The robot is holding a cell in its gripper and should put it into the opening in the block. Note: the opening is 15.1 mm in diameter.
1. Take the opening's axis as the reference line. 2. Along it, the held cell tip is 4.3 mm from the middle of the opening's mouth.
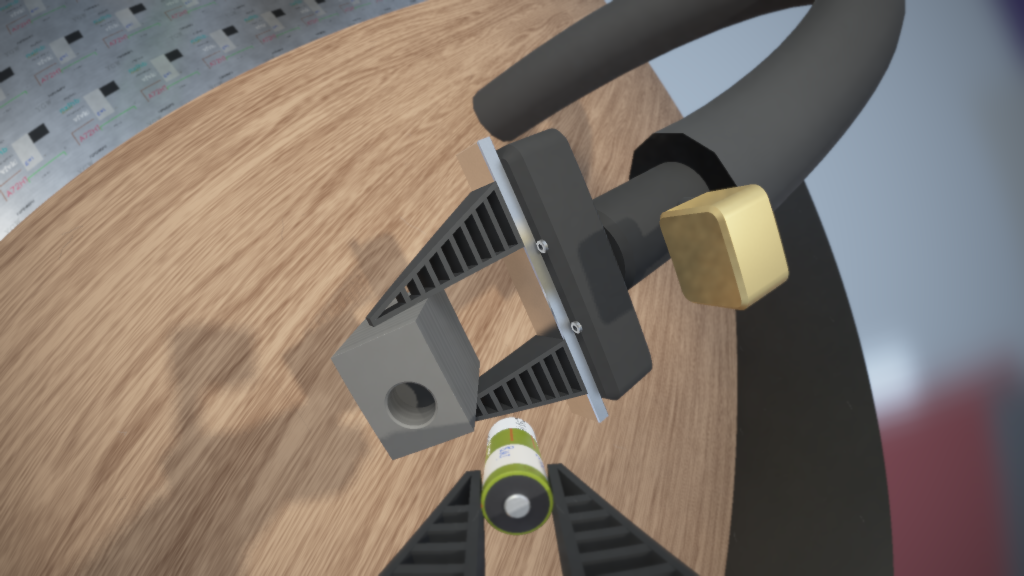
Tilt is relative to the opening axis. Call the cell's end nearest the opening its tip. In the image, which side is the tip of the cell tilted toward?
Right

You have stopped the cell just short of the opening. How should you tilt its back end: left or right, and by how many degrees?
Right, 3°

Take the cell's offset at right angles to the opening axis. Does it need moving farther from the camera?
No.

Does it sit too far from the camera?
Yes.

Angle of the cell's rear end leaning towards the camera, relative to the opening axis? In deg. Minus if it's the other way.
17

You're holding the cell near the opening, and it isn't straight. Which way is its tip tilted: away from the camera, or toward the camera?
away

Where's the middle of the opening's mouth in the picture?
[410, 405]

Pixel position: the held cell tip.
[511, 440]

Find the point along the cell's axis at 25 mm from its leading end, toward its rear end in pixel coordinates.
[513, 465]

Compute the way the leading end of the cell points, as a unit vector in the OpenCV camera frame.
[-0.02, 0.06, 1.00]

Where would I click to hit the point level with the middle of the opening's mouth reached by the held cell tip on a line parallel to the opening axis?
[511, 432]

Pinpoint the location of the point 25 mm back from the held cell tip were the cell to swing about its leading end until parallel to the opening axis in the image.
[514, 491]

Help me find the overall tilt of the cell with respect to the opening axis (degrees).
17
